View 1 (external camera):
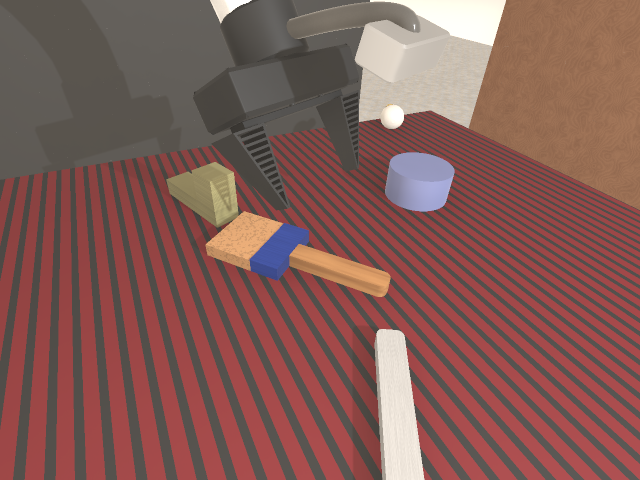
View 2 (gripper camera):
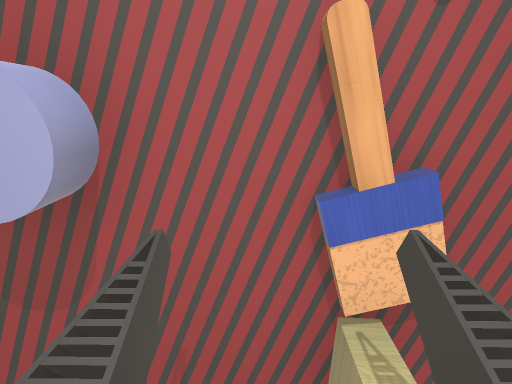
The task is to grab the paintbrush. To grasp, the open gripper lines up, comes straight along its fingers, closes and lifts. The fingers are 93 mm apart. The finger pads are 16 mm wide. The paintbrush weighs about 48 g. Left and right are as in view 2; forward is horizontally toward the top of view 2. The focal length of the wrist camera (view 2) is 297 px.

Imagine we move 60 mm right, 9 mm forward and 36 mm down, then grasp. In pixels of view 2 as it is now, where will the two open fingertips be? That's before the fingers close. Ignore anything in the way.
[305, 194] and [492, 194]

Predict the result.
It's held firmly, and lifts cleanly.

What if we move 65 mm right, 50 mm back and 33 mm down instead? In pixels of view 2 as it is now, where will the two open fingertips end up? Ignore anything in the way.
[311, 300] and [483, 301]

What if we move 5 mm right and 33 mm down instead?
[196, 213] and [382, 213]

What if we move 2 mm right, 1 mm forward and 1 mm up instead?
[170, 240] and [409, 241]

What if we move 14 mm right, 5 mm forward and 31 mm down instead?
[214, 205] and [404, 205]

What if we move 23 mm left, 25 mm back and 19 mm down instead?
[135, 270] and [329, 271]

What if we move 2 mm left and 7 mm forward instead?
[160, 224] and [400, 225]
